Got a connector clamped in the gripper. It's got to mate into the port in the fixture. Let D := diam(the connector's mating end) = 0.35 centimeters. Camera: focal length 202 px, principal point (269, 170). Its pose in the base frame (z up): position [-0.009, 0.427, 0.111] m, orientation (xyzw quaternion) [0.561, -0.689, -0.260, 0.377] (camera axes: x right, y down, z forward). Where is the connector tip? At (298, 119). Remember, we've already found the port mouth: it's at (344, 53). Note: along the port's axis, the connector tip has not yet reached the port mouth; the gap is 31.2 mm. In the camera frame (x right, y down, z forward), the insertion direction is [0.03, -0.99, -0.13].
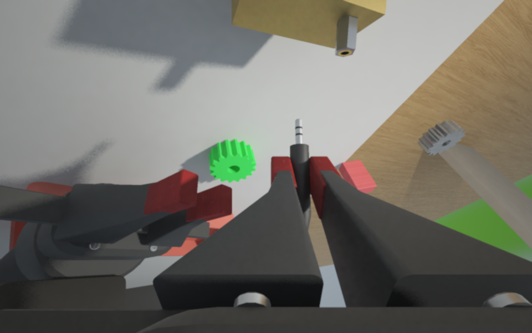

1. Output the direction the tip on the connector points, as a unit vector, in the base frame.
[0.43, -0.24, -0.87]
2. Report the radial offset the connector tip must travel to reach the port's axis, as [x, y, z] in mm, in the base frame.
[-0.4, -19.3, 6.6]
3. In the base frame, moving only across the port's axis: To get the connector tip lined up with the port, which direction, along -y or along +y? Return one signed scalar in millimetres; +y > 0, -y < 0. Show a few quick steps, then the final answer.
Move right ≈ 20.3 mm, along [0.07, -0.92, 0.40]
Move to the far side ≈ 2.5 mm, along [-0.74, -0.31, -0.60]
y: 20.3 × -0.92 + 2.5 × -0.31 = -19.5 mm
So: -19.5
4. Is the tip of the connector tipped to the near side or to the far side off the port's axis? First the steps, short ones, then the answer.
If it were straight, the connector would be seen about 83° from end-on
It's seen about 66° from end-on
Its back end leans 83 - 66 = 17° to the near side, so its tip points to the far side
So: Far side
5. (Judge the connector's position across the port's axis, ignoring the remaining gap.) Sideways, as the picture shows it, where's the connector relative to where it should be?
Too far left
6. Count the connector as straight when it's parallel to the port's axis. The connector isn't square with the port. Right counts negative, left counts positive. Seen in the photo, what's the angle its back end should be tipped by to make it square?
5°
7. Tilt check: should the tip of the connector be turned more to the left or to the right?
right
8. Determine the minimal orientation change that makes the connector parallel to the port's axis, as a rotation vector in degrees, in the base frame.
[-3, -17, 3]
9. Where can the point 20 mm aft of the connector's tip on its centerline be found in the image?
(299, 158)
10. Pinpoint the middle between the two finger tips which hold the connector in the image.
(298, 170)
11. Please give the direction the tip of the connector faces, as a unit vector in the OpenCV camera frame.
[0.00, -0.99, 0.17]
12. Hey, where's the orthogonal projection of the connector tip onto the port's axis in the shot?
(340, 120)
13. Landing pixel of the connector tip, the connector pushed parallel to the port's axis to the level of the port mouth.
(301, 53)
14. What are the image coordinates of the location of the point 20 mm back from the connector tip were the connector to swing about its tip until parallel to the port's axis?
(296, 159)
